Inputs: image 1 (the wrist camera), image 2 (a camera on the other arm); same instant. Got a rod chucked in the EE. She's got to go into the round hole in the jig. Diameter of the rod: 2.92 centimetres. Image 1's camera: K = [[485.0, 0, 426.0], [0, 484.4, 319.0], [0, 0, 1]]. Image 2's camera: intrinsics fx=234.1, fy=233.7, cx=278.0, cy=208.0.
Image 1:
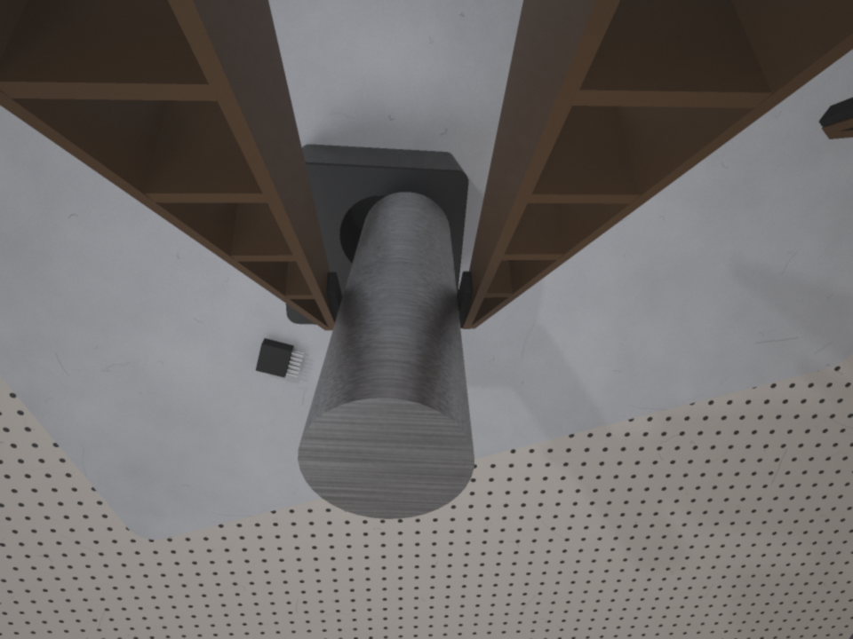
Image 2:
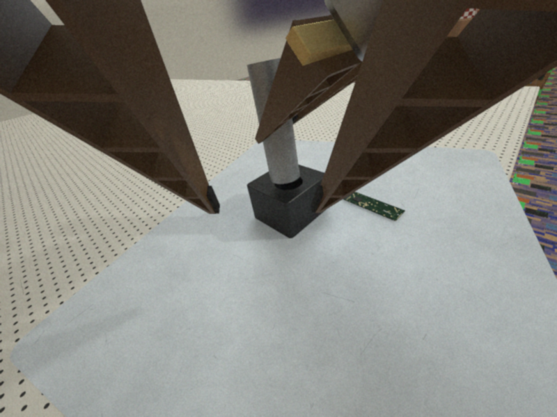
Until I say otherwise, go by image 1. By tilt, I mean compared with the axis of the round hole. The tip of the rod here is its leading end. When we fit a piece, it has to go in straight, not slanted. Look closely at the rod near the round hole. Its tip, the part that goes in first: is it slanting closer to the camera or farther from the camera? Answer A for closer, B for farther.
A
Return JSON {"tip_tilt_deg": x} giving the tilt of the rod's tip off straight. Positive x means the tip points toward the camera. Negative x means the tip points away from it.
{"tip_tilt_deg": 6}
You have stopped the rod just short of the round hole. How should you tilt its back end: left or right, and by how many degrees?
Right, 3°
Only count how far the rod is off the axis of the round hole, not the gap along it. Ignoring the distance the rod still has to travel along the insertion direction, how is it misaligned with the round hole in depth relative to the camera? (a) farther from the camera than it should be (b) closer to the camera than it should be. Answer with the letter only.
b
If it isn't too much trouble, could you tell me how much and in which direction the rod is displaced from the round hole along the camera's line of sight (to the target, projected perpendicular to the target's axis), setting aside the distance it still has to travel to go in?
5.0 mm toward the camera
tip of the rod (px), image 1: (406, 234)
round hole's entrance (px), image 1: (381, 237)
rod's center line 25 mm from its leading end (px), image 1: (403, 267)
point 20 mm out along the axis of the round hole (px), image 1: (379, 255)
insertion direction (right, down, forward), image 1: [-0.05, -0.45, 0.89]
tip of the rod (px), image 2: (285, 177)
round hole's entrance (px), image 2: (288, 182)
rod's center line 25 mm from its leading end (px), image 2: (280, 152)
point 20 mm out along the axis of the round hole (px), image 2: (286, 165)
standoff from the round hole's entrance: 12.2 mm
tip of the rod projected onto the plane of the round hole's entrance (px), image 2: (286, 187)
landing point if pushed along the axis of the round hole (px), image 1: (406, 224)
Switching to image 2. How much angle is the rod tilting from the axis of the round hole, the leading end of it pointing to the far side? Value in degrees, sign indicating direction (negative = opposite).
-6
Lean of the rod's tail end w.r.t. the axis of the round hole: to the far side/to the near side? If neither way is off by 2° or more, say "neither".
far side
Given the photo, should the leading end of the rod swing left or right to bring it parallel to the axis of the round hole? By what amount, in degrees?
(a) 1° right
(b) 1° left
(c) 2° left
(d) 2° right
c
